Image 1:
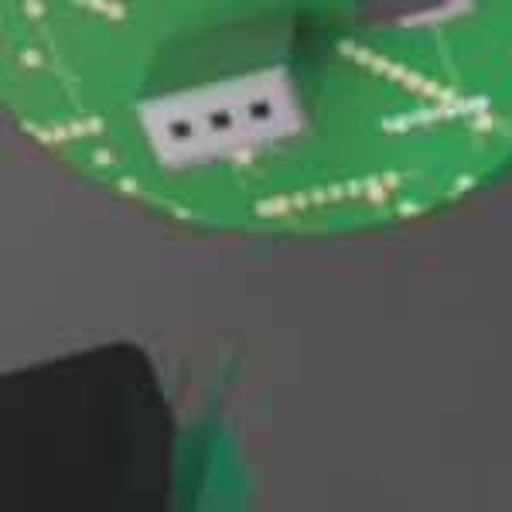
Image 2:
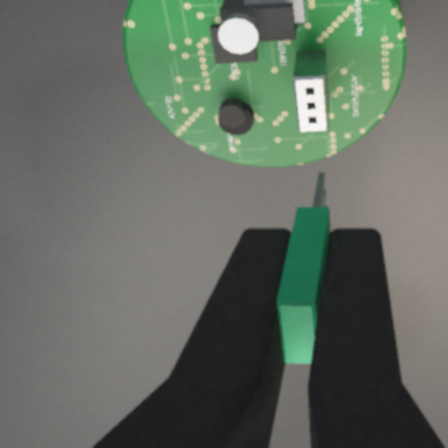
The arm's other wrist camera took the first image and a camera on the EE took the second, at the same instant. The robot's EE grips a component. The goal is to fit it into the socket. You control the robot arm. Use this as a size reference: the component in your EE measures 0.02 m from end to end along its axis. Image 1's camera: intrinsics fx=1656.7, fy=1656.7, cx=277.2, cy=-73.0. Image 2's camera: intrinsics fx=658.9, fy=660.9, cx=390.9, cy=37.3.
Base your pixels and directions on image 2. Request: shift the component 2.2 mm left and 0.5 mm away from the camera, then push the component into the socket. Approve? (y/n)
No. Tilt the component's rear end 5° right, pivoting on its tip. Then make that move, and guide it straight in.

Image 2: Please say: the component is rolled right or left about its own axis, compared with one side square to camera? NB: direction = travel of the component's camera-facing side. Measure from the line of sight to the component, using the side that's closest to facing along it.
left
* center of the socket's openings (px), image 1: (220, 121)
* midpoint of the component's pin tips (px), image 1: (181, 366)
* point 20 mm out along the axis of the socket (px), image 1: (157, 338)
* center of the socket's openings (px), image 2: (311, 105)
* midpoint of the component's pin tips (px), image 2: (323, 191)
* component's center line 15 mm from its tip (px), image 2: (306, 289)
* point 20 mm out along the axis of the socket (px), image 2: (304, 196)
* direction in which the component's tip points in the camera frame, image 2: [0.02, -0.47, 0.88]
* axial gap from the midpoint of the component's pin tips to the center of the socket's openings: 19.5 mm
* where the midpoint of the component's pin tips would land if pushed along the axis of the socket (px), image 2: (326, 103)
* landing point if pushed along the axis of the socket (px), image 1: (237, 152)
